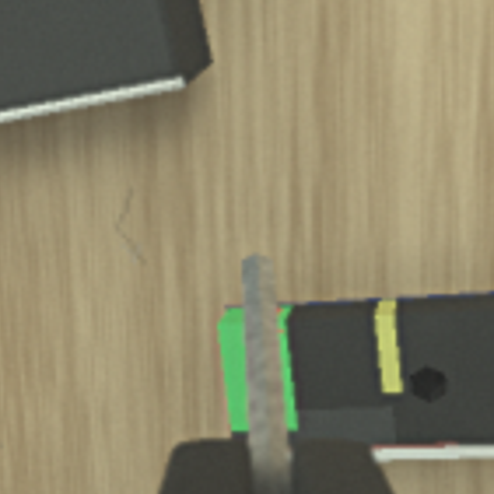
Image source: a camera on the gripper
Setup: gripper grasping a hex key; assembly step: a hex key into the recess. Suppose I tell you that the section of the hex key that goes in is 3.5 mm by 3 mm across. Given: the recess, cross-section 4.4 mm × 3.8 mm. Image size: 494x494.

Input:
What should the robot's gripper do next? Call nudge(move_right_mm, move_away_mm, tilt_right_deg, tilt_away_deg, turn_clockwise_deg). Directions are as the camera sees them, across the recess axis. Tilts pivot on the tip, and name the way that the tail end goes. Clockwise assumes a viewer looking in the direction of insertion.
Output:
nudge(20.3, 11.7, -18, -19, -10)
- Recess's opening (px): [428, 384]
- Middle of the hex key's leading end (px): [256, 265]
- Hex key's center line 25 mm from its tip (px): [269, 462]
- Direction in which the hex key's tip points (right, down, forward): [0.00, -0.55, 0.84]
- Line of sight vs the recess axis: 20.9°
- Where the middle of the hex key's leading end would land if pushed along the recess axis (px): [283, 226]
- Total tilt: 26.0°
